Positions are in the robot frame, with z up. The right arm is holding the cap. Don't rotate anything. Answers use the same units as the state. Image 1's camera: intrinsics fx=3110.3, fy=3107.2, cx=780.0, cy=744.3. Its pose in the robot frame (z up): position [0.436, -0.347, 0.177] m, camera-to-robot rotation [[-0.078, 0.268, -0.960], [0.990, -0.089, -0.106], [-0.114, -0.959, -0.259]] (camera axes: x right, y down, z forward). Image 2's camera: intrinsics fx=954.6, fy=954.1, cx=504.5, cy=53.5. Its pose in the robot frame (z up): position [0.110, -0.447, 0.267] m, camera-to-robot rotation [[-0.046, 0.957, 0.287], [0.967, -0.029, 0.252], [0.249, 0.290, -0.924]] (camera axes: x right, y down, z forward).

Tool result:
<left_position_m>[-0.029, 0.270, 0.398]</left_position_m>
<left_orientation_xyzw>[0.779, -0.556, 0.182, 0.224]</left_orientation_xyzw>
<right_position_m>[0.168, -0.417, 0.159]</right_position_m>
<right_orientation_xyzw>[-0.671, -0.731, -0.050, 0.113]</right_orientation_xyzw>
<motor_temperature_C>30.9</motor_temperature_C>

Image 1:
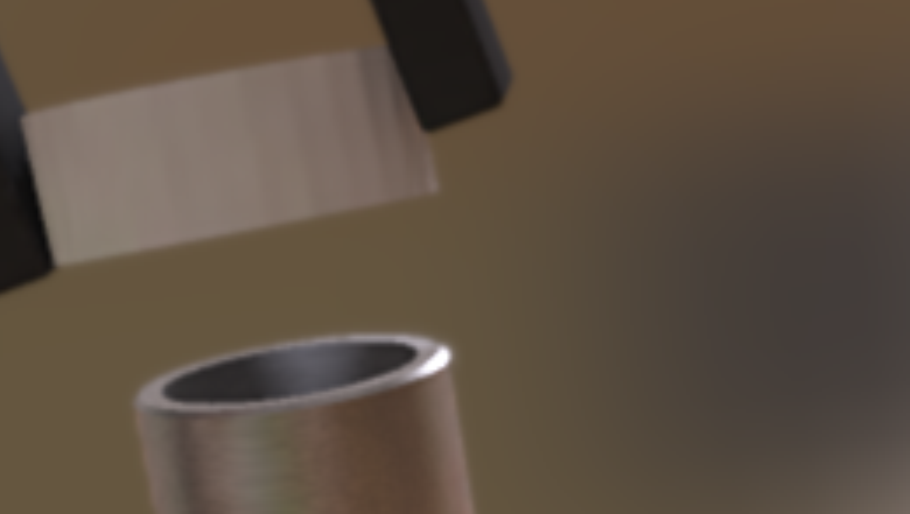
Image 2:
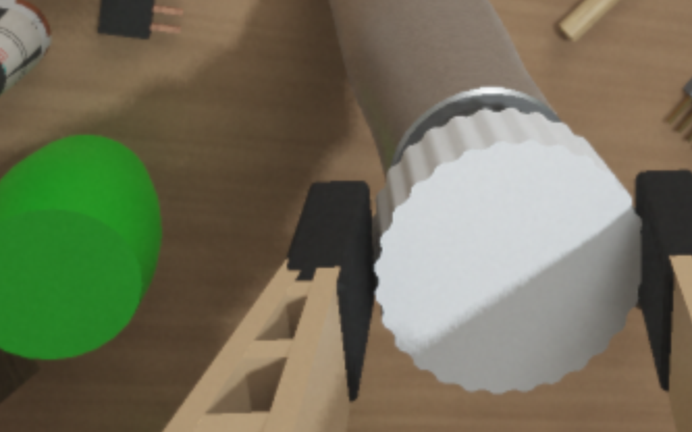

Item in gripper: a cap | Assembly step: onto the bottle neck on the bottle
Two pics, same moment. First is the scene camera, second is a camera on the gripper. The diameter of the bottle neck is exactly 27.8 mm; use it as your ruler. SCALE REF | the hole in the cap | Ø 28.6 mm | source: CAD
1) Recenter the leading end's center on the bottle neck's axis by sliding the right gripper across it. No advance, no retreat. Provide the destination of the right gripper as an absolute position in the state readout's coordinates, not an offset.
[0.167, -0.416, 0.159]
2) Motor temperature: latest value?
30.9 C
